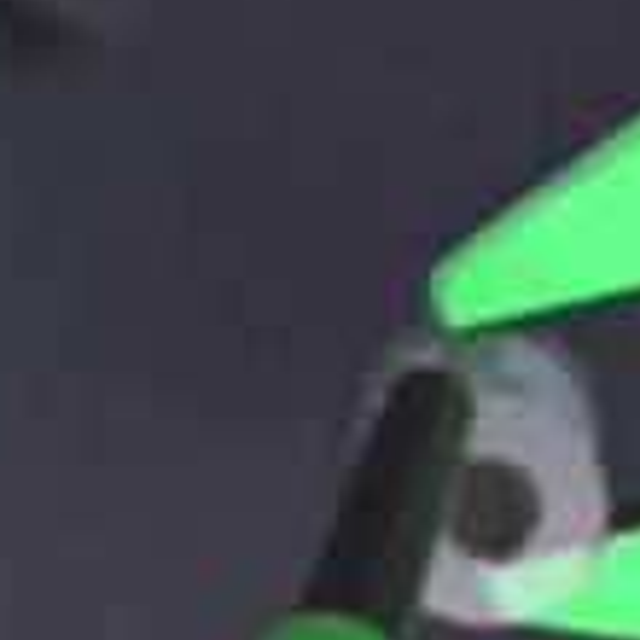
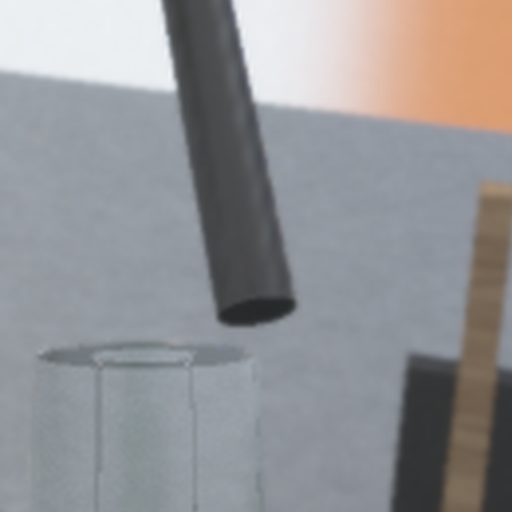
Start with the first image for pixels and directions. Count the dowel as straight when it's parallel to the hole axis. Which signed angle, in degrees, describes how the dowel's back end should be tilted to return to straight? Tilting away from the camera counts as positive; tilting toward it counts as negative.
-9°

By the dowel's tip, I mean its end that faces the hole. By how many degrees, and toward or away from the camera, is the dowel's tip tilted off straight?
9 degrees, toward the camera.

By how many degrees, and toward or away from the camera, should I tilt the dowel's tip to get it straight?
9 degrees, away from the camera.

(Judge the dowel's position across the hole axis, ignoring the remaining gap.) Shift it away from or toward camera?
Away

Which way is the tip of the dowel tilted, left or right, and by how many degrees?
Right, 10 degrees

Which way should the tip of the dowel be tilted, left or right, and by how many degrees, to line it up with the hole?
Left, 10 degrees

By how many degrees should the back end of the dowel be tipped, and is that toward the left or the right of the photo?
10°, toward the right.

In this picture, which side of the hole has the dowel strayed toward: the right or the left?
It has strayed toward the left.

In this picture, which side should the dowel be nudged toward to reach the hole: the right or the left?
It should be nudged toward the right.

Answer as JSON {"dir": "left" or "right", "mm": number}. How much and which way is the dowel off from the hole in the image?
{"dir": "left", "mm": 4.7}
